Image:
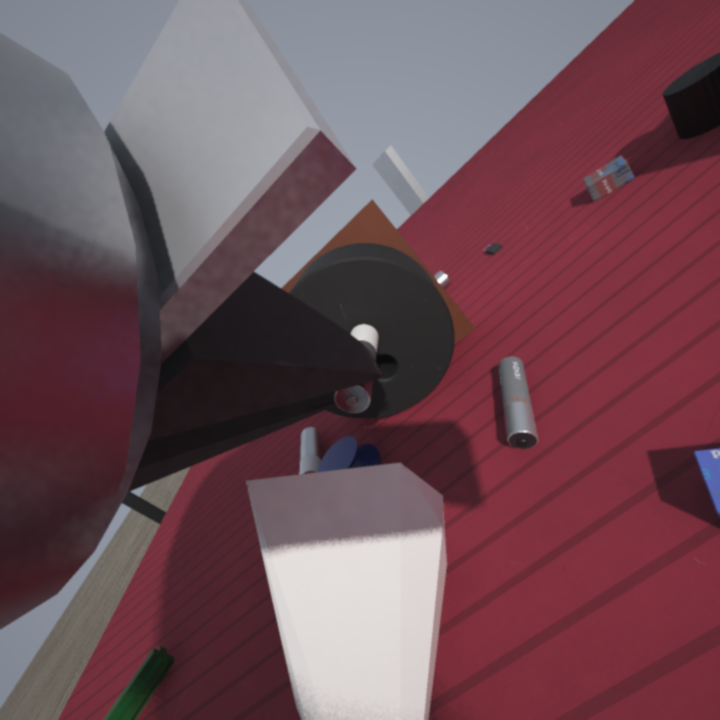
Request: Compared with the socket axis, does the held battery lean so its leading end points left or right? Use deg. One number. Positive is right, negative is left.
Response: 5
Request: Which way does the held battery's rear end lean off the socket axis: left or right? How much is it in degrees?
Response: Left, 5°
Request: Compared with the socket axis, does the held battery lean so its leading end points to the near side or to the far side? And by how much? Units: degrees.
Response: Near side, 4°
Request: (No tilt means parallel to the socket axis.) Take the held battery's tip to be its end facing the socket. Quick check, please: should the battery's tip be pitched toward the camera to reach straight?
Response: No
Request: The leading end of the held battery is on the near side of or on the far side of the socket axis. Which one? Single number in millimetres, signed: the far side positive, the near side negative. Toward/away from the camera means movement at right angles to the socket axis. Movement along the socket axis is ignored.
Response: -20.2
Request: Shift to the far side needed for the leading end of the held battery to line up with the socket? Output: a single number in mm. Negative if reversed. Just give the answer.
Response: 20.2
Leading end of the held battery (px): [364, 336]
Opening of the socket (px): [383, 367]
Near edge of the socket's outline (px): [382, 355]
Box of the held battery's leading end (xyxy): [350, 324, 378, 348]
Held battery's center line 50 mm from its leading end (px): [351, 399]
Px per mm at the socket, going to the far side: 1.6
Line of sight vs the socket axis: 31°
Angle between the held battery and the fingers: 38°
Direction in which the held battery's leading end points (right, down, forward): [0.11, -0.54, 0.83]
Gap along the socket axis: 2.6 mm
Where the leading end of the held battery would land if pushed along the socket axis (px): [364, 334]
